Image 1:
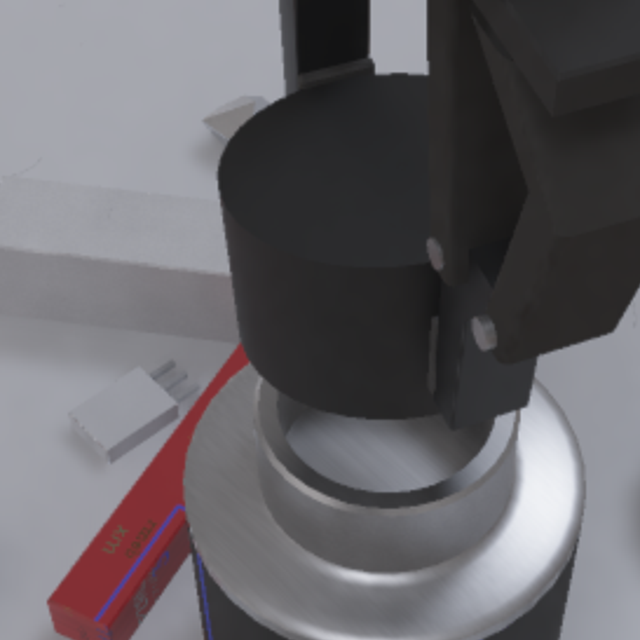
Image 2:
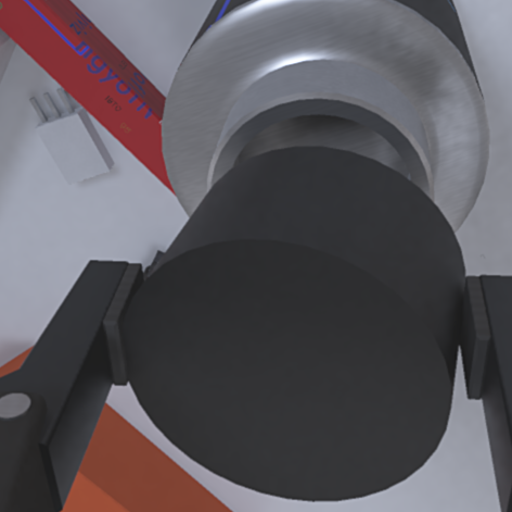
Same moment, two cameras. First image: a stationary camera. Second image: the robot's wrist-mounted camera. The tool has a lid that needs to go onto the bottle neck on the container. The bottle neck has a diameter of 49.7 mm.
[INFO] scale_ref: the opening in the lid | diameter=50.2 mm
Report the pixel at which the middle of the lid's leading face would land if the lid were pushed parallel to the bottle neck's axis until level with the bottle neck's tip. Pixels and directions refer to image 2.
(330, 202)
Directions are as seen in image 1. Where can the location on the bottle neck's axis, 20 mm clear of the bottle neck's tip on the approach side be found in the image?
(388, 331)
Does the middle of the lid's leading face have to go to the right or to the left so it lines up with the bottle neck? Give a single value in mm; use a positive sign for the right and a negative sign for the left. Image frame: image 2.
-2.2
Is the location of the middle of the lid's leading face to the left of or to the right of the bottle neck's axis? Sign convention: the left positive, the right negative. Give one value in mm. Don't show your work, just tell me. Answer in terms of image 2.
-2.2
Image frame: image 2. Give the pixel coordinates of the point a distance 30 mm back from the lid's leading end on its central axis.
(283, 379)
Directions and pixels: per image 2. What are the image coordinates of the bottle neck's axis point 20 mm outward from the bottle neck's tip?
(314, 252)
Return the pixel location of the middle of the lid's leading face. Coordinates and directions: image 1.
(393, 313)
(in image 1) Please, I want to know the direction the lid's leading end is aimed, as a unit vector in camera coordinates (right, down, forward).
[0.04, 0.74, 0.67]
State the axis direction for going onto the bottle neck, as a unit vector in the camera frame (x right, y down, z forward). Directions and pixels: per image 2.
[0.03, -0.54, 0.84]
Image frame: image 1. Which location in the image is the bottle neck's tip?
(387, 401)
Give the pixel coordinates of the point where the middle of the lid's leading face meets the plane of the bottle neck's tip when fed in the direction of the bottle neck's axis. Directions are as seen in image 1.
(391, 410)
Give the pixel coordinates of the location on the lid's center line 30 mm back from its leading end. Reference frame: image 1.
(385, 168)
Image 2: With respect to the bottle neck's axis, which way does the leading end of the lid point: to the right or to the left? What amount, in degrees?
Right, 10°
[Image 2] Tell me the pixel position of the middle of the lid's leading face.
(324, 274)
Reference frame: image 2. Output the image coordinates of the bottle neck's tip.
(320, 201)
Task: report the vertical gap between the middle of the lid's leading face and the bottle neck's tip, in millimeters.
27.3 mm
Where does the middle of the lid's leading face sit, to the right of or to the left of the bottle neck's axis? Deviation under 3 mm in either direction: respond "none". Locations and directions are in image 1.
none
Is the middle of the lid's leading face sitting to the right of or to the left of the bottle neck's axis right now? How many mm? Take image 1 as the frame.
Right, 0.8 mm
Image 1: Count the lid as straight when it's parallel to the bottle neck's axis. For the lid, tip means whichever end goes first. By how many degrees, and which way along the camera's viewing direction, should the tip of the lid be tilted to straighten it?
9° away from the camera
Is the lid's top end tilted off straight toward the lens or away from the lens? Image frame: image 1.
Away from the lens, 9 degrees.
